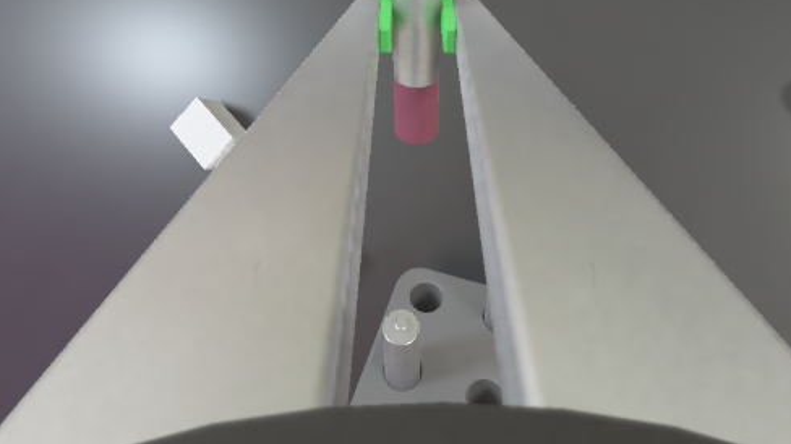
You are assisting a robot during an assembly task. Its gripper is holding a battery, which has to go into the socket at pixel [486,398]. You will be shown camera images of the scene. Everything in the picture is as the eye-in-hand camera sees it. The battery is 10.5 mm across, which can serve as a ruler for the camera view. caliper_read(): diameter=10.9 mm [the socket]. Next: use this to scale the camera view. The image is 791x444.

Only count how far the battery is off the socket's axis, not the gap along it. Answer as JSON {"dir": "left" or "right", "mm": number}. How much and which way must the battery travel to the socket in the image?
{"dir": "right", "mm": 20.9}
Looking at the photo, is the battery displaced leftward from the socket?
Yes
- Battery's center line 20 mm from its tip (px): (416, 61)
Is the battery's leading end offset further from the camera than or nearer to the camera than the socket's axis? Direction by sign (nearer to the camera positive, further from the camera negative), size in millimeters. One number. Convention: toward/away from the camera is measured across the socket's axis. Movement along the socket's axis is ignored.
-14.3
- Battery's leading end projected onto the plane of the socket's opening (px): (417, 340)
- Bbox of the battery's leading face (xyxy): [395, 118, 437, 145]
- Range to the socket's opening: 19.4 cm
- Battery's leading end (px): (416, 131)
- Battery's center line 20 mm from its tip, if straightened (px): (415, 61)
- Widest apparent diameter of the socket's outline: 43 px
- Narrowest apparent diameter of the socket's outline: 37 px
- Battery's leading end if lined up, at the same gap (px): (506, 180)
